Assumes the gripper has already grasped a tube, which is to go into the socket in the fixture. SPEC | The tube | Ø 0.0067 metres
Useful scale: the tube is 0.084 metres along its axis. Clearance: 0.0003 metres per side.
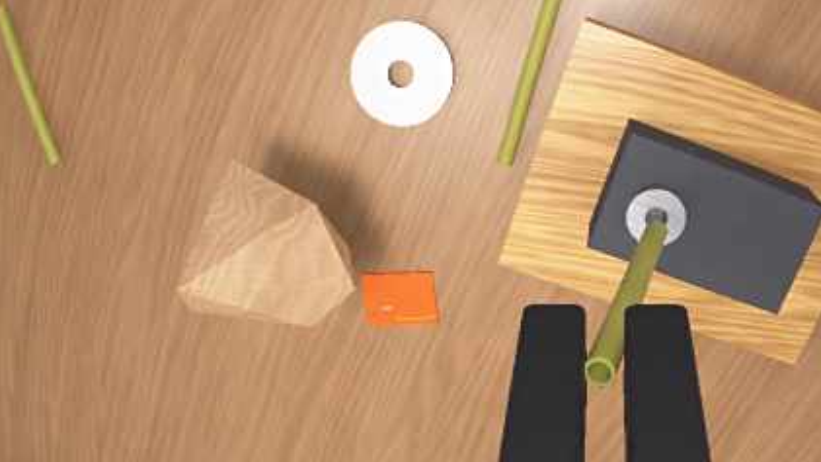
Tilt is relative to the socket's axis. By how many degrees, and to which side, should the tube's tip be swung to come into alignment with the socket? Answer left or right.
11 degrees, left
